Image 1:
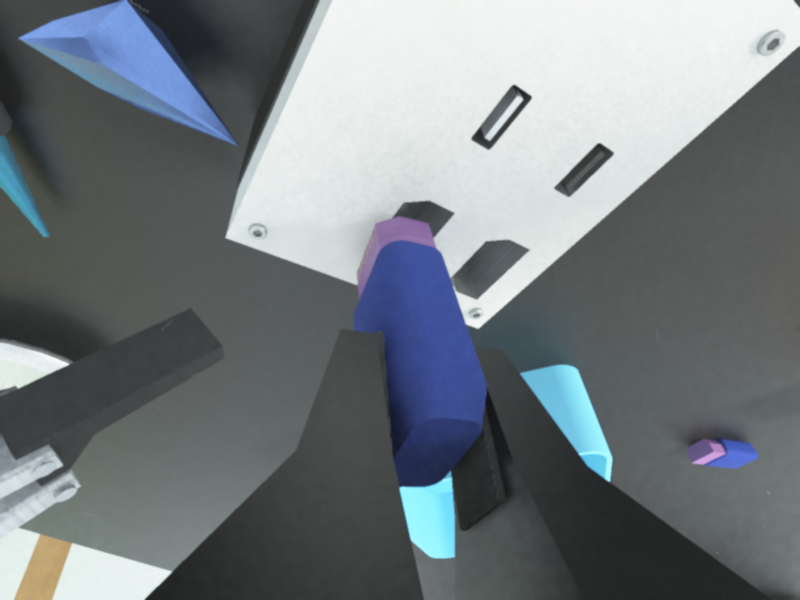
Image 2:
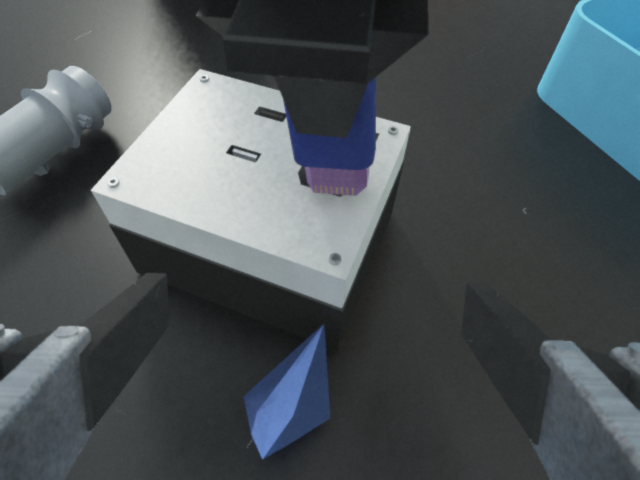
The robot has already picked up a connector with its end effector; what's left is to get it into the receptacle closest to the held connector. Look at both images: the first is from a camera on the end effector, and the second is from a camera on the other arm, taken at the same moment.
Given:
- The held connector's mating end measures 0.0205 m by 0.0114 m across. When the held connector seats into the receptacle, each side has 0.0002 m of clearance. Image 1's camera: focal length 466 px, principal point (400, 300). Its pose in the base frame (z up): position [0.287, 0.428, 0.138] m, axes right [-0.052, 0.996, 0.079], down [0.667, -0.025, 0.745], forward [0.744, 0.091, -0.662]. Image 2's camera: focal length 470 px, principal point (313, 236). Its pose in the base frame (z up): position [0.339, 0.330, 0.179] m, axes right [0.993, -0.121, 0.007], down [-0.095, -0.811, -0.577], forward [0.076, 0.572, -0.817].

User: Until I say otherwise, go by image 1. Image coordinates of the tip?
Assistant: (388, 253)
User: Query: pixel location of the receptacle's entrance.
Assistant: (408, 235)
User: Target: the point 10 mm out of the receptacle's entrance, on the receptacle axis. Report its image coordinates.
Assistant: (412, 264)
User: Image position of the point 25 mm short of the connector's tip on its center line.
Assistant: (404, 331)
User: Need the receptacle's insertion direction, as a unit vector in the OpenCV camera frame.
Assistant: [-0.08, -0.74, 0.66]
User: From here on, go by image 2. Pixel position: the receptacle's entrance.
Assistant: (326, 178)
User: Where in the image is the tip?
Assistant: (337, 182)
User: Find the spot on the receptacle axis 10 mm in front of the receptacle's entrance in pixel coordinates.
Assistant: (327, 158)
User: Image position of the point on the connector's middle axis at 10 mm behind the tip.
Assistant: (335, 160)
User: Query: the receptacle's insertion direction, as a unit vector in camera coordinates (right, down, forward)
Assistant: [-0.01, 0.58, 0.82]
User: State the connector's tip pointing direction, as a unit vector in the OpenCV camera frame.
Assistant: [0.10, 0.61, 0.79]
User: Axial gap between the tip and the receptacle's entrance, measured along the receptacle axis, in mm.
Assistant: 2.9 mm
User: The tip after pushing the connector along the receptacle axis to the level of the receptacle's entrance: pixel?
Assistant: (337, 187)
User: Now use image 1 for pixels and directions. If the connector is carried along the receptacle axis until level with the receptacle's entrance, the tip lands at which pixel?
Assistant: (388, 245)
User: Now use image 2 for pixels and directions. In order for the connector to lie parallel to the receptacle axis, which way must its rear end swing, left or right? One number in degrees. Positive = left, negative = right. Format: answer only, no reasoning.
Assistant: -6
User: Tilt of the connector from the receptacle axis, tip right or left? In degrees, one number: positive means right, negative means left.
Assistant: 6
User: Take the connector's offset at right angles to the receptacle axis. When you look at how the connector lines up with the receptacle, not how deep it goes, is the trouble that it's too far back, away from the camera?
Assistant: No
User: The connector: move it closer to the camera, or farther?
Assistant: Farther
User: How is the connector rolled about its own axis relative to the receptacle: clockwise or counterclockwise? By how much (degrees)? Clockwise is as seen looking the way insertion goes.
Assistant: 11° counterclockwise
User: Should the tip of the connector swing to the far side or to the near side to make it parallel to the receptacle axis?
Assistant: far side
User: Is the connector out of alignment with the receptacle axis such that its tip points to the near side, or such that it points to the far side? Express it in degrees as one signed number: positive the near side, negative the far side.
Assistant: 2
